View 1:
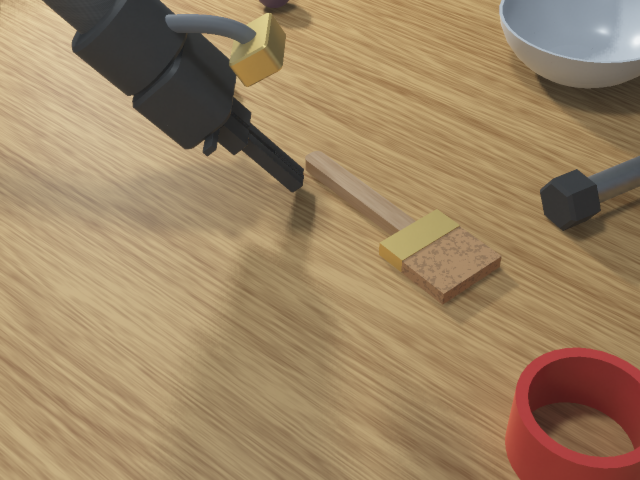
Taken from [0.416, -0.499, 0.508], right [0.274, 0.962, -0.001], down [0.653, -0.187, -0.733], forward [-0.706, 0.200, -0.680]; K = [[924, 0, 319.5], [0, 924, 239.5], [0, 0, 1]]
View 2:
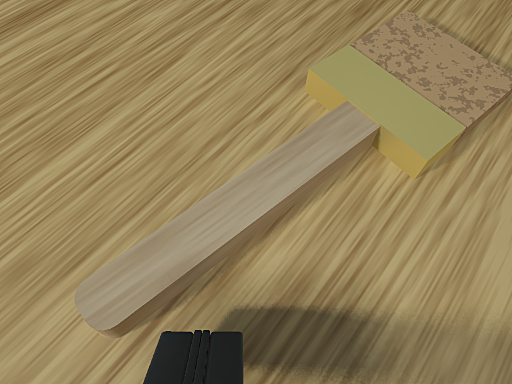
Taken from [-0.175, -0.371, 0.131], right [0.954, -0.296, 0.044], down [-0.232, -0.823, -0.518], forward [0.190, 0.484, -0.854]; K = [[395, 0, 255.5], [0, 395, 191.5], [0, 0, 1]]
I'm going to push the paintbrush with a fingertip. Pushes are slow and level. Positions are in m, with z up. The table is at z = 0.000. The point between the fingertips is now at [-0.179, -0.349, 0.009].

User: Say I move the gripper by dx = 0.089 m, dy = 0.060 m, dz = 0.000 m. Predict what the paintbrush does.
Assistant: It slides along with almost no turn.

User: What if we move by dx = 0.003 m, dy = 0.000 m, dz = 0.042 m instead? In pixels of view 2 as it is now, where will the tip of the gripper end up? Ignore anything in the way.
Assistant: [201, 308]

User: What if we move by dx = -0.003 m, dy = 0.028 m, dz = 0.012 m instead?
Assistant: [166, 252]
